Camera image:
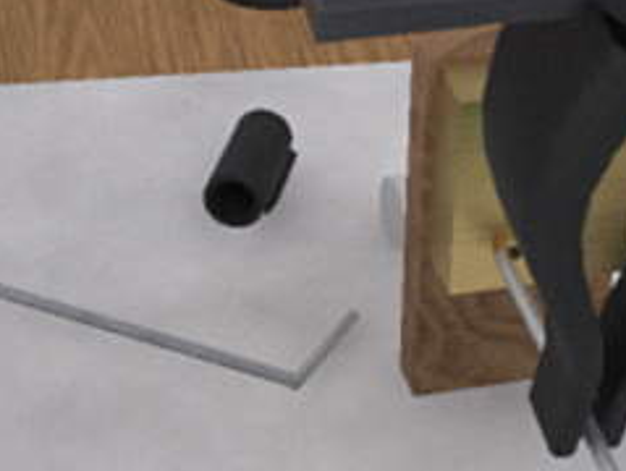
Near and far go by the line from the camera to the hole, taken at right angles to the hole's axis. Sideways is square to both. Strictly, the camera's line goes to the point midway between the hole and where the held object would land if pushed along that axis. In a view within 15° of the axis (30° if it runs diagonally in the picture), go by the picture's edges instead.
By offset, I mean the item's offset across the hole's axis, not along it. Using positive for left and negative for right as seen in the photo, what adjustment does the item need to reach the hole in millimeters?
-3 mm
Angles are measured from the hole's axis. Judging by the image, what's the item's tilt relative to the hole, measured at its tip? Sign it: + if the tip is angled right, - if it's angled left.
3°
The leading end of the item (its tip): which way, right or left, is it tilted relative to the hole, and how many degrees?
Right, 3°
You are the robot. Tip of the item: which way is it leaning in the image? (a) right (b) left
a
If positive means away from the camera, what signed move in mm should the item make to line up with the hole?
+2 mm
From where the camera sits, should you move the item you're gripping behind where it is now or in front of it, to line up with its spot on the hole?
Behind
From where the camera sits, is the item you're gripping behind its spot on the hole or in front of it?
In front
